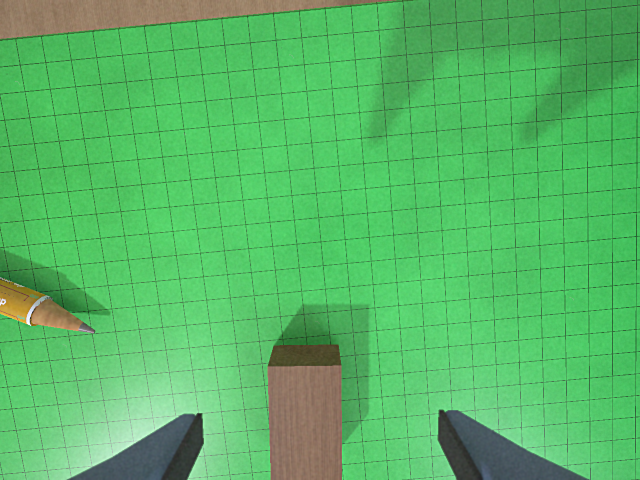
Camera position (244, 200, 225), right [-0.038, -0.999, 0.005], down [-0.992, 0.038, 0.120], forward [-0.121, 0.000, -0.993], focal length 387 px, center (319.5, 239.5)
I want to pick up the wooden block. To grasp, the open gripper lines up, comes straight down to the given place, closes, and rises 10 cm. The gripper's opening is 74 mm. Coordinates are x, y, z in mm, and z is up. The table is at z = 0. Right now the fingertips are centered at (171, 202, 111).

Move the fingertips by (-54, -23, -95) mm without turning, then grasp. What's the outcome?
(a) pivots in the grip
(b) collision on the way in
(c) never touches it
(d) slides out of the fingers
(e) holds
b
